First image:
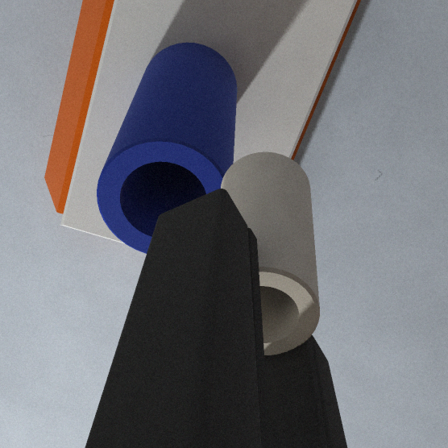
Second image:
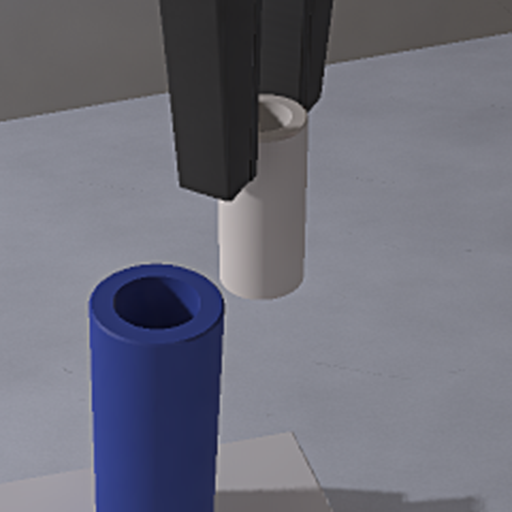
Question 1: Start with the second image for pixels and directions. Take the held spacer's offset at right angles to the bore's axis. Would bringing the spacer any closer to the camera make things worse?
Yes

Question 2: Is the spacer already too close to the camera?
Yes

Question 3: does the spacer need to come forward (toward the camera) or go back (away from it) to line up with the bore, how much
back, 7.7 mm

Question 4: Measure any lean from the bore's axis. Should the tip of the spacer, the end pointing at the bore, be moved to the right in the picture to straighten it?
No

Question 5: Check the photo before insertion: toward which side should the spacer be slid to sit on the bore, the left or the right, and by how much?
The left, 15.4 mm

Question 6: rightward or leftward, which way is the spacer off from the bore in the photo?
rightward
